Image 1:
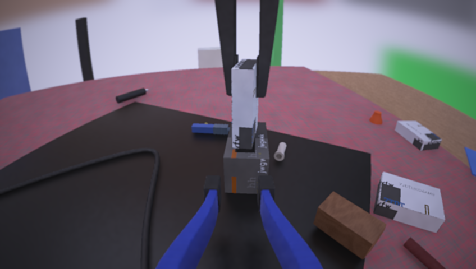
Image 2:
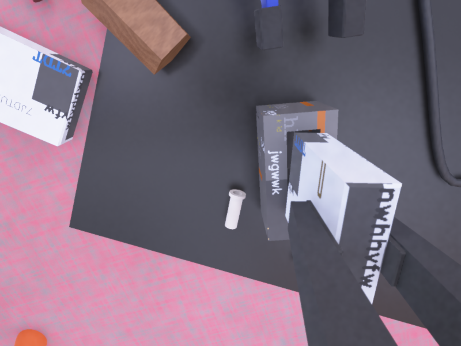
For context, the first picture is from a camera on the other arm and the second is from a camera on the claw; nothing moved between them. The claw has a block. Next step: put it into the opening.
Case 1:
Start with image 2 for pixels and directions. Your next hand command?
Twist the block 6° counterclockwise, as seen from its rear end. Then slide it straight in.
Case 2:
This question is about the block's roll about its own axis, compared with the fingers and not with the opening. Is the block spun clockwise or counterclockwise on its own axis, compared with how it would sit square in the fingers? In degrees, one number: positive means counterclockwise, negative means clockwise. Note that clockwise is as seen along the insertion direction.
0
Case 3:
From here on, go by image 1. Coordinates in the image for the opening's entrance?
(245, 139)
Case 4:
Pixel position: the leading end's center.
(245, 136)
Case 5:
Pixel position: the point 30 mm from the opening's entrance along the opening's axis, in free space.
(246, 107)
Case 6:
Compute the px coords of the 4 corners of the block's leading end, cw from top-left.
(242, 126), (256, 127), (250, 149), (233, 147)
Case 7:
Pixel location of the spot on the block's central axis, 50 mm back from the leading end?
(246, 81)
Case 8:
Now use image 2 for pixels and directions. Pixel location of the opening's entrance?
(303, 173)
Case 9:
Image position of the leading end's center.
(304, 176)
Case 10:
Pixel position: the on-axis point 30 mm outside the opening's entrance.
(321, 198)
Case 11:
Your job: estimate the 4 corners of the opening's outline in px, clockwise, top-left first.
(286, 131), (320, 128), (318, 212), (287, 214)
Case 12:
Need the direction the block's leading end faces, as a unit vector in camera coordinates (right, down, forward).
[-0.01, -0.35, 0.94]
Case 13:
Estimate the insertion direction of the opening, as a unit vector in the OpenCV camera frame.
[-0.01, -0.35, 0.94]
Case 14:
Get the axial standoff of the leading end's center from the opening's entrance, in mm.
3 mm
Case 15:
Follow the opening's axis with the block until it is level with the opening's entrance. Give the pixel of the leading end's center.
(303, 174)
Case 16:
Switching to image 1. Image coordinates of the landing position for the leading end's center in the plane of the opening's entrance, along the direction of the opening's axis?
(245, 139)
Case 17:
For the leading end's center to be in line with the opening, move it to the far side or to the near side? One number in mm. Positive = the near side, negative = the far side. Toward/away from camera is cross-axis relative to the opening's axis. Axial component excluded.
0
